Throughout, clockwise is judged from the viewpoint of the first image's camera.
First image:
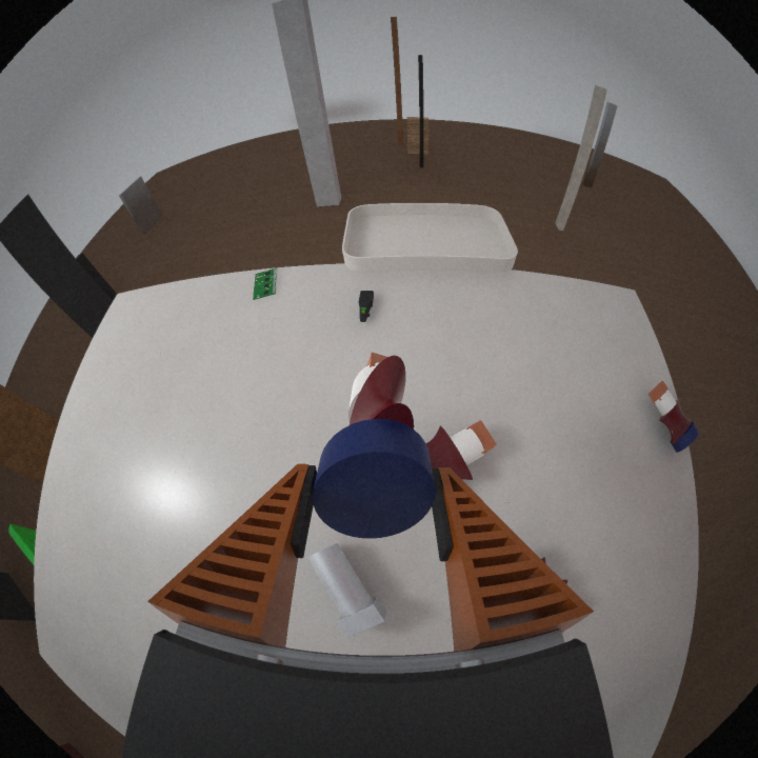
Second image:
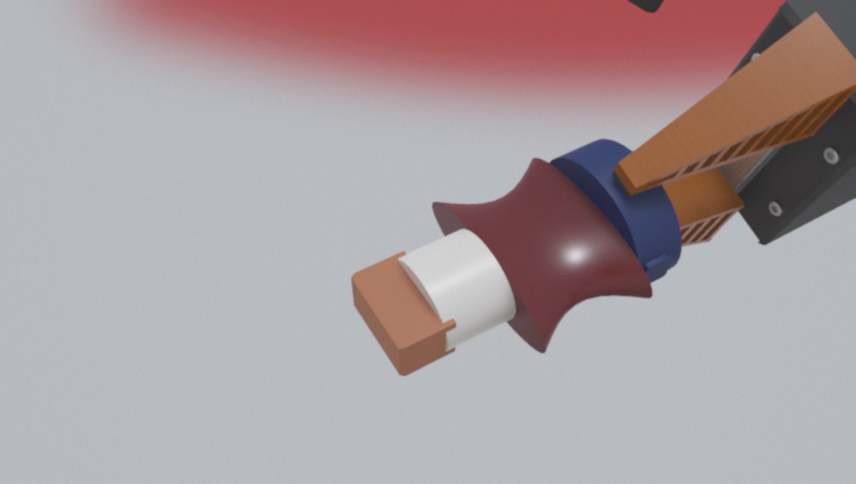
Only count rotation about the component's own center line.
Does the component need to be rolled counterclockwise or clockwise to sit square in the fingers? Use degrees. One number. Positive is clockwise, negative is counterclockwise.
-16
